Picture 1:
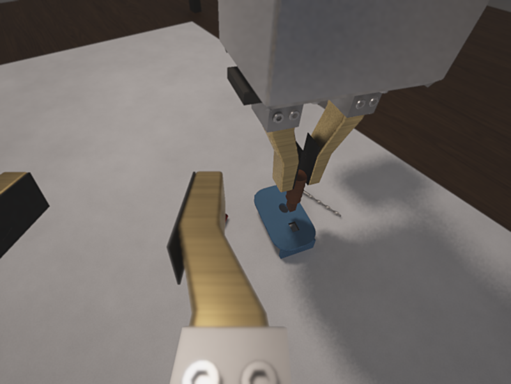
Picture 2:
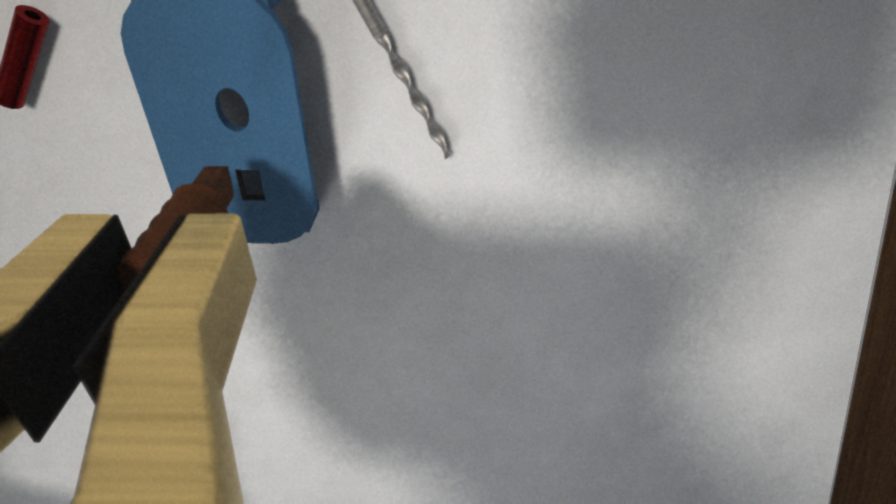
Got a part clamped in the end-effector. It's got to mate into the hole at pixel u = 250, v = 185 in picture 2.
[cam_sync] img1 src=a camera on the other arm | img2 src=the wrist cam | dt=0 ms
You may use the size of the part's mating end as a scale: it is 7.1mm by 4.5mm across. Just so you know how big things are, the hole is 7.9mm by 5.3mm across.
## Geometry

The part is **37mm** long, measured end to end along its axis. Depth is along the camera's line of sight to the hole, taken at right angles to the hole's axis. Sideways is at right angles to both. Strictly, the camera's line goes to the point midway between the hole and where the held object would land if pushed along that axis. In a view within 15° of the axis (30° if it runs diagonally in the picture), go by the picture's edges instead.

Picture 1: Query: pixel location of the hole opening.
[293, 226]
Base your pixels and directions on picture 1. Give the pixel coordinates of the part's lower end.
[290, 209]
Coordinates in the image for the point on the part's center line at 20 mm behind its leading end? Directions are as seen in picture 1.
[294, 192]
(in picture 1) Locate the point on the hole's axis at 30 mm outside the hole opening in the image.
[299, 202]
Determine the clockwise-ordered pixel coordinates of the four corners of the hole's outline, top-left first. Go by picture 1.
[288, 223], [294, 221], [299, 229], [292, 231]
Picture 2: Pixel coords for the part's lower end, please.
[224, 174]
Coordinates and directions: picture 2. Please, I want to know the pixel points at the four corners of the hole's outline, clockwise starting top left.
[235, 170], [258, 170], [264, 199], [243, 199]
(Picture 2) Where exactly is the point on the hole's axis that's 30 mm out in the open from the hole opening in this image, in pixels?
[200, 261]
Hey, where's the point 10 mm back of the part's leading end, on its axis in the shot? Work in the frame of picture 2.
[208, 198]
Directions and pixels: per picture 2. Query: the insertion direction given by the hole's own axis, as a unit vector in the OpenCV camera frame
[0.06, -0.60, 0.80]
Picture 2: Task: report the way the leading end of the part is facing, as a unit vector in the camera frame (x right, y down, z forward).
[0.01, -0.60, 0.80]
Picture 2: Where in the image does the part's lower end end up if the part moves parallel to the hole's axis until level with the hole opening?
[241, 152]
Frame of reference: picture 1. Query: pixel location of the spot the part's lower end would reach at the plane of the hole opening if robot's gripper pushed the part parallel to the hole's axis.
[288, 217]
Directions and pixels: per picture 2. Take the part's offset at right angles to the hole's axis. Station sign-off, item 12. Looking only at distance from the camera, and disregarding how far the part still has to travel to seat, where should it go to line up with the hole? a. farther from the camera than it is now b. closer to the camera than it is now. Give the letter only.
a
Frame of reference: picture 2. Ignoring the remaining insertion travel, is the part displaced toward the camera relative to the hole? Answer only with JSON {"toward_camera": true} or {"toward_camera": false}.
{"toward_camera": true}
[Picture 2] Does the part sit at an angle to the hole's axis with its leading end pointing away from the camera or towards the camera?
Away
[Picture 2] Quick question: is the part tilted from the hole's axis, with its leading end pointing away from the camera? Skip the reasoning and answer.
Yes
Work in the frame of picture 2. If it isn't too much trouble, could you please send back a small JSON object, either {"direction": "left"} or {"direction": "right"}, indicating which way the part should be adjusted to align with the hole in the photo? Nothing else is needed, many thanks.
{"direction": "right"}
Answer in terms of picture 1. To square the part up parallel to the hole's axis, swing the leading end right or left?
Right
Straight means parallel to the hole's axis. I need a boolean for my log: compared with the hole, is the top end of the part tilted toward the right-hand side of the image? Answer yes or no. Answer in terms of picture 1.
yes
